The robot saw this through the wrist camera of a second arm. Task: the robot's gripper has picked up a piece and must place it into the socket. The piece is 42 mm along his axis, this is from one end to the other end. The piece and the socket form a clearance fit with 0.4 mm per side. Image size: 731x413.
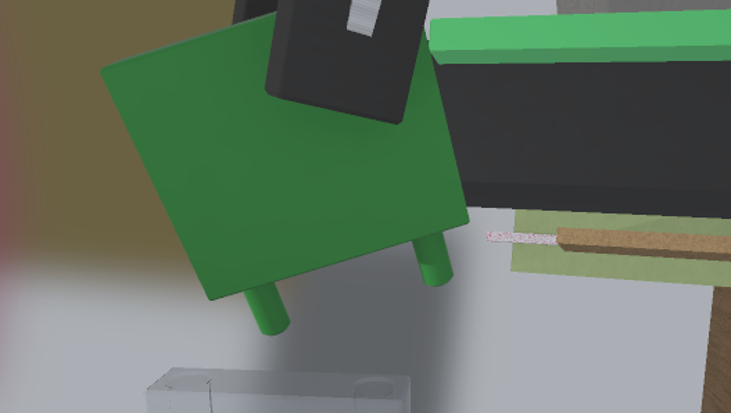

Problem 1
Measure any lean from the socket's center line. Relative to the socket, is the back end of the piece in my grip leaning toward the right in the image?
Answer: No

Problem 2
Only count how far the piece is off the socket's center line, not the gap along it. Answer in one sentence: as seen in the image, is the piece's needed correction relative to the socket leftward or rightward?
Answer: Its needed correction is leftward.

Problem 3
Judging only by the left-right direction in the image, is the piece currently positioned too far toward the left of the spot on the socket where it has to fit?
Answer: No

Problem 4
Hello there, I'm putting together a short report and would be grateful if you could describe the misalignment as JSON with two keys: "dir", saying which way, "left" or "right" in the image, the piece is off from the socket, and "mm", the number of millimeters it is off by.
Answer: {"dir": "right", "mm": 11.7}

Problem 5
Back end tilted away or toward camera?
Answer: toward

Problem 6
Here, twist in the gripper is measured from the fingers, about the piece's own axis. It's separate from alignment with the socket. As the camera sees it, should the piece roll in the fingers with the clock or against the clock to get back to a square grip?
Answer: against the clock

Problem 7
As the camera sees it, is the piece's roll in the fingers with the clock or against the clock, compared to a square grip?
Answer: with the clock

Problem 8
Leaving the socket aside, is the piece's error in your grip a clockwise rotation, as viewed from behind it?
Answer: Yes

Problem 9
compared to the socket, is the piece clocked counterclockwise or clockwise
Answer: counterclockwise

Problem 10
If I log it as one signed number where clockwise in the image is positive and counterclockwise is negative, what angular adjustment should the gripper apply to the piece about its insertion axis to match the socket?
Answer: 12°

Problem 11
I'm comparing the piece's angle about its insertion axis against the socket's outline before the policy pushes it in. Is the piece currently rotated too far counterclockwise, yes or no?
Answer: Yes.

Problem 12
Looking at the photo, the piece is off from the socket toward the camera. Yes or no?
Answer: No

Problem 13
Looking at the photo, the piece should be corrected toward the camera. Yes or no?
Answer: Yes

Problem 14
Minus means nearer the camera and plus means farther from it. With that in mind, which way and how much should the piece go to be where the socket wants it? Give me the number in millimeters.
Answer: -12.1 mm
